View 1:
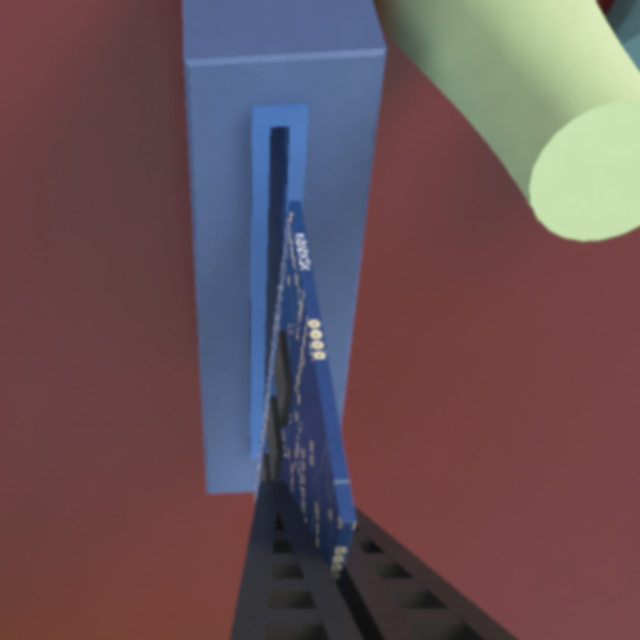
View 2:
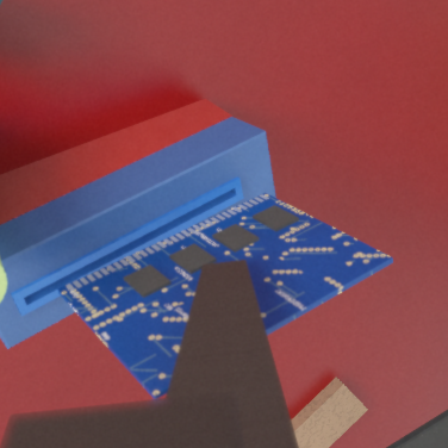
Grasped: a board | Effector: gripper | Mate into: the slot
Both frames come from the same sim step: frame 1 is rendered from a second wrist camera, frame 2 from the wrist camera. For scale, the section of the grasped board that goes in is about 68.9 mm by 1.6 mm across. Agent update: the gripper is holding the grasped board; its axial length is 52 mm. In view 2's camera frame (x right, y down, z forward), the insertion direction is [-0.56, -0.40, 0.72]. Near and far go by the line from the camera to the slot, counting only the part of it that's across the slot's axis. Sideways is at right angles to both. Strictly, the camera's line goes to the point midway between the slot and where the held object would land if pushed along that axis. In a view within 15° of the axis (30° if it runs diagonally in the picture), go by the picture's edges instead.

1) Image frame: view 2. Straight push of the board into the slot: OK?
Not yet. Twist the board 3° anticlockwise, as seen from its rear end. Shift the board 6.3 mm toward the bottom of the picture and 3.9 mm nearer to the camera. Then guide it straight in.
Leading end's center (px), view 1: (273, 372)
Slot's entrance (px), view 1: (273, 316)
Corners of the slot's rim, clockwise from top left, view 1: (270, 129), (289, 128), (276, 448), (262, 449)
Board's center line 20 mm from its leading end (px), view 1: (285, 470)
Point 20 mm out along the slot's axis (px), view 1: (283, 411)
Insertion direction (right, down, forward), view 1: [0.00, -0.76, 0.65]
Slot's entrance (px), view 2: (137, 242)
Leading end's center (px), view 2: (169, 239)
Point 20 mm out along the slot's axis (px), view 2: (173, 271)
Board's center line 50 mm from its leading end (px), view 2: (279, 318)
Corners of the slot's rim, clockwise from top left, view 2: (24, 297), (234, 188), (235, 195), (28, 304)
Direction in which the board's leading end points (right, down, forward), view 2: [-0.56, -0.39, 0.73]
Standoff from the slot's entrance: 5.4 mm
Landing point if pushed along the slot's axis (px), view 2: (159, 232)
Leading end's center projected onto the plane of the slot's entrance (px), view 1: (271, 348)
